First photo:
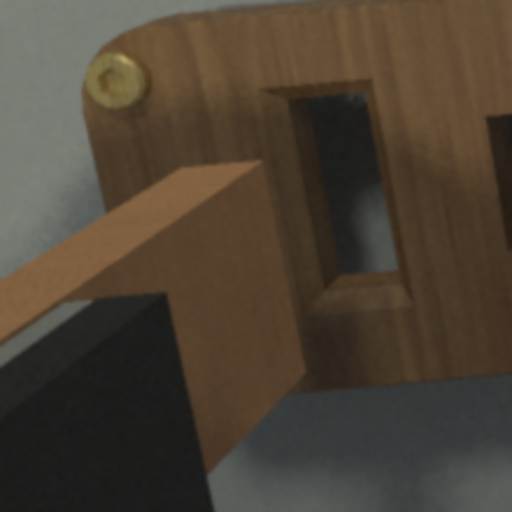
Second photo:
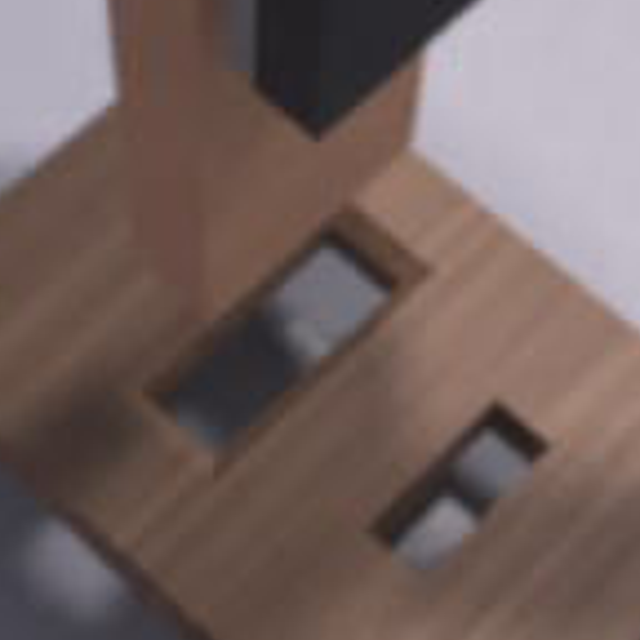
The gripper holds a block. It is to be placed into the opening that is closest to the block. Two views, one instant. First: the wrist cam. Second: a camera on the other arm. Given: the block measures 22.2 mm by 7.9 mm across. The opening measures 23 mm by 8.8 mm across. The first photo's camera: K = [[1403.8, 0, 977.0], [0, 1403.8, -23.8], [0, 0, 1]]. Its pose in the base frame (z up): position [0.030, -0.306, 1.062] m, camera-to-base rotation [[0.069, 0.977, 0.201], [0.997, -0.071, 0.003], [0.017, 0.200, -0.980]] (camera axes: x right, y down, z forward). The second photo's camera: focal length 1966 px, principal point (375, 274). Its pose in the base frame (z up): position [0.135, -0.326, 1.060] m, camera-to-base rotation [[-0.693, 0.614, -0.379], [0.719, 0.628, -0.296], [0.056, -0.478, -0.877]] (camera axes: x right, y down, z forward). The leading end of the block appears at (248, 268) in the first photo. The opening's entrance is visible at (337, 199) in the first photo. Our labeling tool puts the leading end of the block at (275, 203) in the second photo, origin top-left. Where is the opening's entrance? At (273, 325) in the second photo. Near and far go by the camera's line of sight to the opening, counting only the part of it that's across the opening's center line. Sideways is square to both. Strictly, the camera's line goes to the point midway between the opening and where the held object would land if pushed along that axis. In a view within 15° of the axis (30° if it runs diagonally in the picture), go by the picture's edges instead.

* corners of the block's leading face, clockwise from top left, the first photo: (194, 171), (260, 165), (300, 363), (235, 369)
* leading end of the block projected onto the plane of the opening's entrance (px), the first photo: (334, 197)
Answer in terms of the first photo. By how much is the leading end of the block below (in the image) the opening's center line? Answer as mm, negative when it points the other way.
0
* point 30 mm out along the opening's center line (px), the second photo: (278, 133)
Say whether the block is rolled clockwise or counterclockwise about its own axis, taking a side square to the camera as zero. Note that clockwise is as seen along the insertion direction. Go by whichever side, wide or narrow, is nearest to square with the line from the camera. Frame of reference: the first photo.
clockwise
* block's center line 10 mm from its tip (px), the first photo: (194, 313)
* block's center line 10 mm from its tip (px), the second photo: (277, 131)
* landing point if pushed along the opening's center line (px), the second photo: (273, 322)
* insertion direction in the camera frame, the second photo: [-0.06, 0.48, 0.88]
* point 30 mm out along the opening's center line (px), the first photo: (195, 316)
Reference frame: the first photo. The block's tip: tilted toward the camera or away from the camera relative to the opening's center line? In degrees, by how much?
0°
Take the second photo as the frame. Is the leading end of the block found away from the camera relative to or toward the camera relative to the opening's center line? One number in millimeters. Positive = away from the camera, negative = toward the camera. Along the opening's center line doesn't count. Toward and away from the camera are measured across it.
0
